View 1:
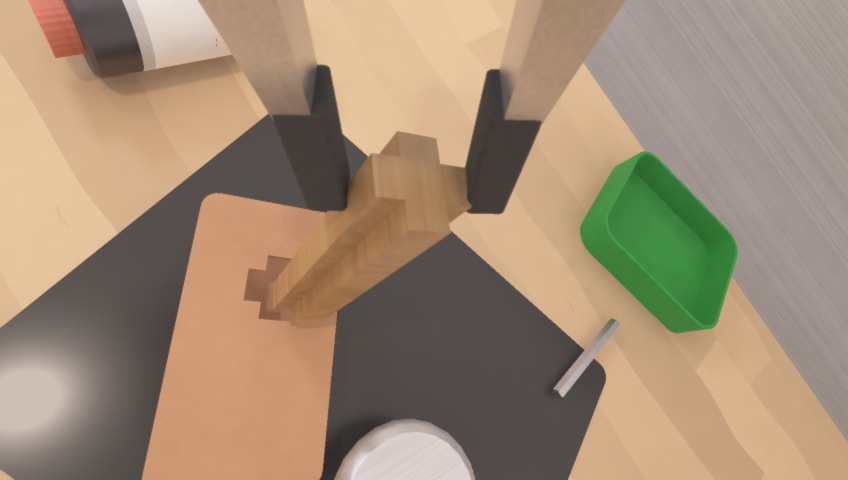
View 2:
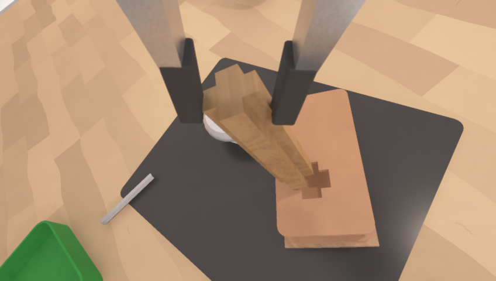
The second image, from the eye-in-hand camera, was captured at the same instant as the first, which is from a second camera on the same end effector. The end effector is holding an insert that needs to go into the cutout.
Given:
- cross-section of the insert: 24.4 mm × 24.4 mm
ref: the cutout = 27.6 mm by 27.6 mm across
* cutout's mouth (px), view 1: (279, 288)
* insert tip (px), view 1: (302, 296)
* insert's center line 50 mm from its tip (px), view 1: (341, 259)
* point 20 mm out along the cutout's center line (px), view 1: (287, 277)
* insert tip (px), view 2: (295, 171)
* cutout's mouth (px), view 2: (310, 179)
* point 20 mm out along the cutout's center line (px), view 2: (305, 169)
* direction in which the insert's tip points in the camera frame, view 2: [0.41, 0.41, 0.82]
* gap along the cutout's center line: 8.2 mm
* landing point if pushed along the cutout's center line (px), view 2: (297, 175)
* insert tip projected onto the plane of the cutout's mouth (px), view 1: (299, 300)
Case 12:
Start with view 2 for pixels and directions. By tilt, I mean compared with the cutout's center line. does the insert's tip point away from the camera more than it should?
yes
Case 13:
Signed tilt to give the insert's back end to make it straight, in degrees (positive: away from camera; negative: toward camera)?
+2°
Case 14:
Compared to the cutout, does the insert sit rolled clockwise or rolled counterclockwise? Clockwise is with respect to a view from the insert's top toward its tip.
counterclockwise
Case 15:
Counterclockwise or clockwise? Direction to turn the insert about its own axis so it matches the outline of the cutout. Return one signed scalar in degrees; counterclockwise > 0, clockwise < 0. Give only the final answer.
-8
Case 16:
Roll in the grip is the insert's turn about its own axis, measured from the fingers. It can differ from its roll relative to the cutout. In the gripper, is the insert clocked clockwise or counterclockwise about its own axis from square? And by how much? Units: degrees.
counterclockwise, 8 degrees
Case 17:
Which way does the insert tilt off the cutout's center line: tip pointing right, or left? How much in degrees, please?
right, 5 degrees
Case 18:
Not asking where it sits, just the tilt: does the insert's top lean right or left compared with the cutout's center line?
left
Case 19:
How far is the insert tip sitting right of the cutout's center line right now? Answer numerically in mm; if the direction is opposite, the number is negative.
-7.0
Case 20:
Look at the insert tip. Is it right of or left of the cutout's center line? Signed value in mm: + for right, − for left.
-7.0
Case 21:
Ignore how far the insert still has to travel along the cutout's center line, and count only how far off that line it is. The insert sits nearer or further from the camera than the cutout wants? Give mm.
Further, 6.9 mm.
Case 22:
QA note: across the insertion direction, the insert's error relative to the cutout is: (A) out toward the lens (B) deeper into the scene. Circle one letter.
B
